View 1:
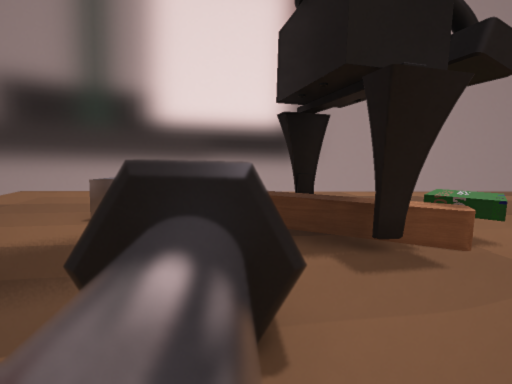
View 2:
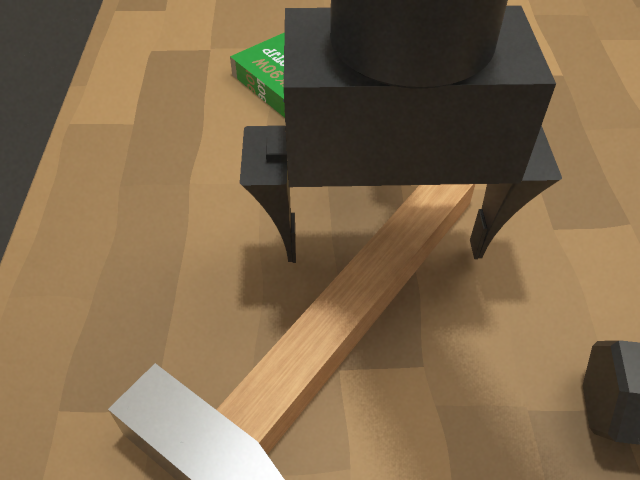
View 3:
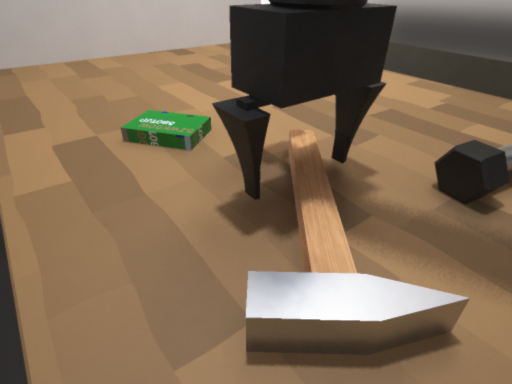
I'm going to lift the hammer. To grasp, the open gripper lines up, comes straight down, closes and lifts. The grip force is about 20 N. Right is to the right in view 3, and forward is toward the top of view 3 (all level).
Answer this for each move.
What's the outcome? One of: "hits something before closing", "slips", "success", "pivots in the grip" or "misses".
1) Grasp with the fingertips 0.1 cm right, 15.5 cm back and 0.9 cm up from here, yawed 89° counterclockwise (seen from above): success
